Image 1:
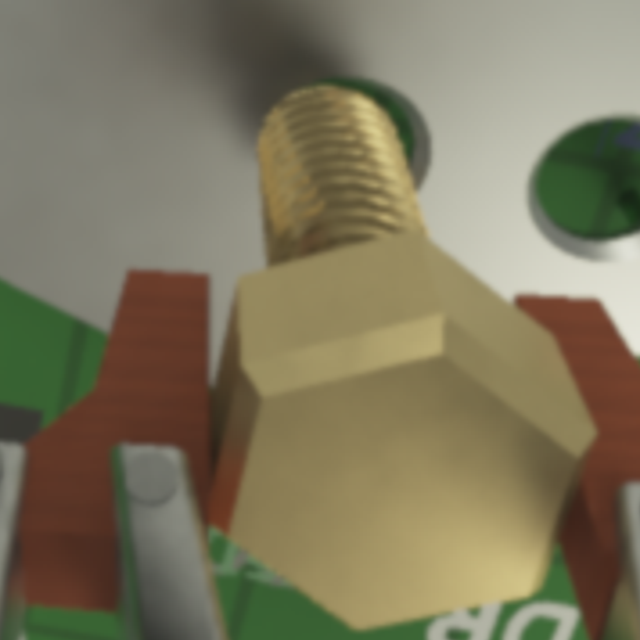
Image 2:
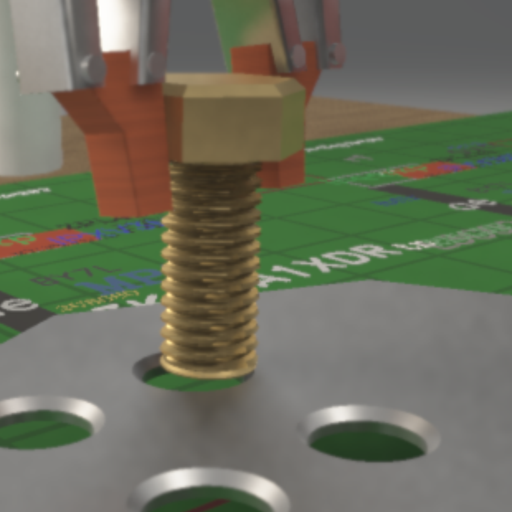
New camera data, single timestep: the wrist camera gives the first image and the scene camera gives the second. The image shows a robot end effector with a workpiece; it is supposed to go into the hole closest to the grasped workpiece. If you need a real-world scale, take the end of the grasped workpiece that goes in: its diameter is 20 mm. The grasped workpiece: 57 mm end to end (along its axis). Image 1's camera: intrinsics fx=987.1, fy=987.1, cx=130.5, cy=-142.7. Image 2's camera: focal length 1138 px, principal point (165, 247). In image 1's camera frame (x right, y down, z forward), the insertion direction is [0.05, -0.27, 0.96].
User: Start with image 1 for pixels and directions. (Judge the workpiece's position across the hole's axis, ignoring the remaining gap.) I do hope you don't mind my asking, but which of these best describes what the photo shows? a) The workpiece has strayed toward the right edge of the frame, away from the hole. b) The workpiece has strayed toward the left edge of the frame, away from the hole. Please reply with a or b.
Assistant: b

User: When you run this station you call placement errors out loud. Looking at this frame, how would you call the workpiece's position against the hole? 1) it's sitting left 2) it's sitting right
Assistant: 1

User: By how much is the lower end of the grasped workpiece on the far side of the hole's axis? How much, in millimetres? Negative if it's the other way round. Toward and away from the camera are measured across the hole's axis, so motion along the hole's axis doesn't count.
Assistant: -2.3

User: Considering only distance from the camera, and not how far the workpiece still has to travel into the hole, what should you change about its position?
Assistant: Move it farther from the camera
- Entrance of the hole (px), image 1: (345, 153)
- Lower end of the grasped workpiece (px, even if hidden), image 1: (325, 145)
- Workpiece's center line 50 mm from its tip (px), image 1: (384, 433)
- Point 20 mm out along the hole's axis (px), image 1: (371, 242)
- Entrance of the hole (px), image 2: (193, 369)
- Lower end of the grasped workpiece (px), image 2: (208, 365)
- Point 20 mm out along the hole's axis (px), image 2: (192, 272)
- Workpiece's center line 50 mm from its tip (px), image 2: (213, 115)
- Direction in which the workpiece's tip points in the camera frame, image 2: [-0.01, 0.98, 0.22]
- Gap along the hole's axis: 0.4 mm
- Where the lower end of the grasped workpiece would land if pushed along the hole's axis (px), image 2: (208, 366)
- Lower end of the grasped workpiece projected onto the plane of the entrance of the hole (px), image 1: (325, 143)
